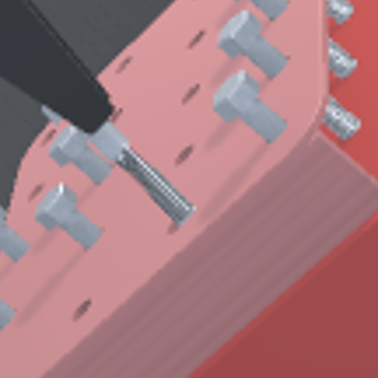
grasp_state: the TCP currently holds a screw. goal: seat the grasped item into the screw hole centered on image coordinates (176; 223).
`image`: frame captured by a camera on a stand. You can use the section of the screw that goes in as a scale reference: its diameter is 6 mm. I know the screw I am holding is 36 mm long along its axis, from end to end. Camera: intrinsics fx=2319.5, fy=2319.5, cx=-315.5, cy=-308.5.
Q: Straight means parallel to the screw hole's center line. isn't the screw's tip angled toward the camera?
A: yes

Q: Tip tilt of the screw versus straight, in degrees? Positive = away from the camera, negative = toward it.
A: -12.7°

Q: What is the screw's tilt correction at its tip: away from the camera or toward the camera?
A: The tip needs 12.7° away from the camera.

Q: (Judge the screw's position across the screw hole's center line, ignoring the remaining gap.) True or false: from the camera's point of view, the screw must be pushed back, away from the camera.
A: True

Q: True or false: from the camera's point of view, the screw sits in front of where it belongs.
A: True

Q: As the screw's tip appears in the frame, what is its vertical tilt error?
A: Tip tilted down
